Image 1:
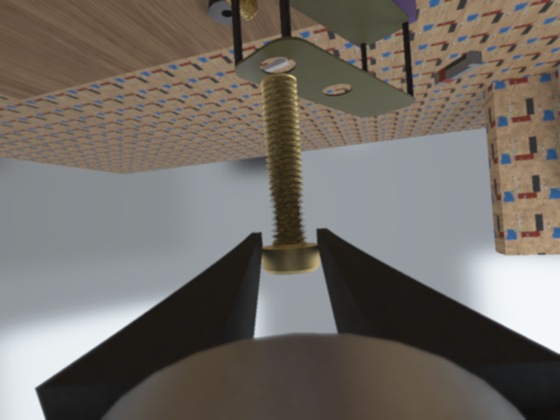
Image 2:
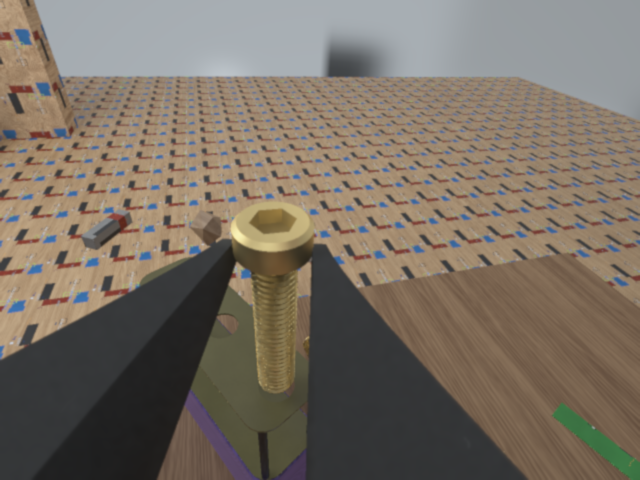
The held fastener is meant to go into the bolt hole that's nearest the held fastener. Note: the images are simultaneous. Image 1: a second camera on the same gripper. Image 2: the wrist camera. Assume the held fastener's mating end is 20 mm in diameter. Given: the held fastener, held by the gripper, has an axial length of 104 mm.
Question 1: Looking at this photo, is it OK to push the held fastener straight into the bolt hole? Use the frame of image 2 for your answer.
Yes. It's lined up and straight, so guide it straight in.

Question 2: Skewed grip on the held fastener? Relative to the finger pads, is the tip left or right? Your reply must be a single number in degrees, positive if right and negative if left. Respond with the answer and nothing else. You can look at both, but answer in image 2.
0

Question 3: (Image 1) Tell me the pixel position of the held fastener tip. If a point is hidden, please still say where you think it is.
[278, 80]

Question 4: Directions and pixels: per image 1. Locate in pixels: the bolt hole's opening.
[277, 66]

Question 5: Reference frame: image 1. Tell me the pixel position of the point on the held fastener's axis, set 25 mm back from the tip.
[281, 125]

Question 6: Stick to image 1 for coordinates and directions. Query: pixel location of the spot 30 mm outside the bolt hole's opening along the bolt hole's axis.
[281, 121]

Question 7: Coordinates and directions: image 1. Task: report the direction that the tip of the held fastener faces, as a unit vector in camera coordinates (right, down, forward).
[-0.07, -1.00, 0.02]

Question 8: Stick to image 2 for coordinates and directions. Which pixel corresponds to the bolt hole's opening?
[276, 384]

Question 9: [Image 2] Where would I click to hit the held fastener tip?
[276, 377]

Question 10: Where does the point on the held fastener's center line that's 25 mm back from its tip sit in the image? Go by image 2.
[275, 349]

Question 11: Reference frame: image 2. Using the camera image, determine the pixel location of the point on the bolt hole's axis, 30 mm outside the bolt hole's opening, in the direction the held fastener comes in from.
[276, 352]

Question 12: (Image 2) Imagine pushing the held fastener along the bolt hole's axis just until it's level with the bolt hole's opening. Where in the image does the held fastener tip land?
[276, 384]

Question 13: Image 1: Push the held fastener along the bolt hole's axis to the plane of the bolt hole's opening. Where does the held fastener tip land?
[277, 66]
